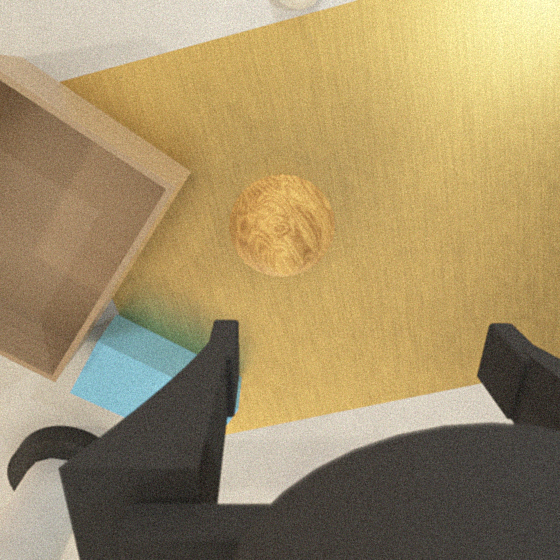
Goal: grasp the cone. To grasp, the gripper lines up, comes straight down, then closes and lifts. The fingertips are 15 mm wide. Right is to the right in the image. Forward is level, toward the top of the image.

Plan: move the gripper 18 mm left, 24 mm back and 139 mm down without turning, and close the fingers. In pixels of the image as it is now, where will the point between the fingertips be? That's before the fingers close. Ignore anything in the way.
(283, 256)

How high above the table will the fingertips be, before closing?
64 mm

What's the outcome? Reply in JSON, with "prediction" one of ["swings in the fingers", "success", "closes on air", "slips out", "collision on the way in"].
{"prediction": "success"}
